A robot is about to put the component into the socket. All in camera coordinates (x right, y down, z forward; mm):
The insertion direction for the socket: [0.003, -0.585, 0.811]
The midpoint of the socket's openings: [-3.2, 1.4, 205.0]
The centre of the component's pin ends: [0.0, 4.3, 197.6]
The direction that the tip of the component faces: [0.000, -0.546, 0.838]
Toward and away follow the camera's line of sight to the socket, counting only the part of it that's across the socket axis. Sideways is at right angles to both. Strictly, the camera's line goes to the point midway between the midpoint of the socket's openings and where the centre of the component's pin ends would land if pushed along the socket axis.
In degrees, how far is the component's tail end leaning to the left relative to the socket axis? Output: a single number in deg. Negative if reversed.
0
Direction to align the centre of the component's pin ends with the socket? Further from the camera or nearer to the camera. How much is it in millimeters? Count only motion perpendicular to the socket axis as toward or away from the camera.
2 mm further
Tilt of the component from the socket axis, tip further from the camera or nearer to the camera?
further
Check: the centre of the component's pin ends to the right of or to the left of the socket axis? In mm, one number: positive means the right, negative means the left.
+3
